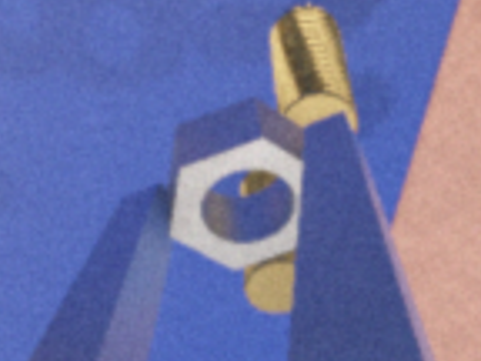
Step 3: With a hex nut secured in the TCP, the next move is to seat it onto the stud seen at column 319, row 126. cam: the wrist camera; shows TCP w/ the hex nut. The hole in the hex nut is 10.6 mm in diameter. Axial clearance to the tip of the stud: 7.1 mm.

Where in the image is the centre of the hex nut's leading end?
(240, 160)

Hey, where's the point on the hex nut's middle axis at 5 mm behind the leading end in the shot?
(245, 187)

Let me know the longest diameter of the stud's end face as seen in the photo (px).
78

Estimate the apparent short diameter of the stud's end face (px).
64

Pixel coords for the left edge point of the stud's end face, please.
(280, 130)

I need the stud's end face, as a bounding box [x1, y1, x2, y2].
[280, 94, 357, 158]

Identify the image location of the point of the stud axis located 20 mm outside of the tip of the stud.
(334, 231)

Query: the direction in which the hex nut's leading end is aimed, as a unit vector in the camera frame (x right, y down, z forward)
[-0.18, -0.56, 0.81]

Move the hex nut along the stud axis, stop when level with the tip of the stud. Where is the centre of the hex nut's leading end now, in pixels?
(239, 126)

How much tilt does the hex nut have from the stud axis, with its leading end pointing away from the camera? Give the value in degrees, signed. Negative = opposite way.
-1
